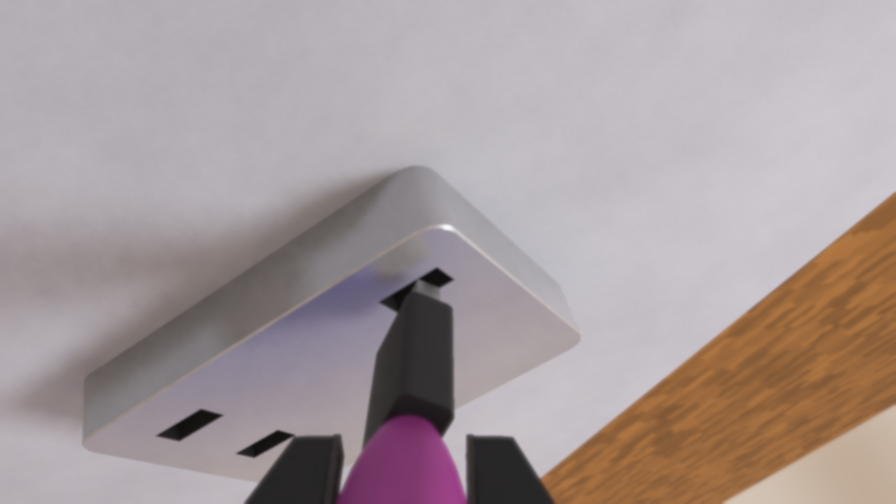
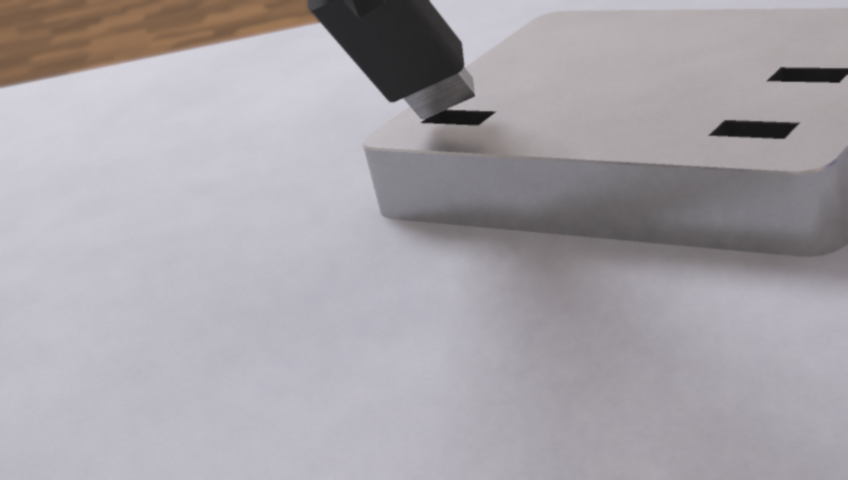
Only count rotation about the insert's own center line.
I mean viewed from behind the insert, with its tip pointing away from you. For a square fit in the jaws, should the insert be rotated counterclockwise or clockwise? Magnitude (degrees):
25 degrees counterclockwise

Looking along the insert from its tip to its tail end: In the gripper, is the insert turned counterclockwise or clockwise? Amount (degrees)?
25 degrees counterclockwise

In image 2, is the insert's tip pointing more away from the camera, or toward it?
away

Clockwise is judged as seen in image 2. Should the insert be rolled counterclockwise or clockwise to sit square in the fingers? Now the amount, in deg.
25 degrees counterclockwise
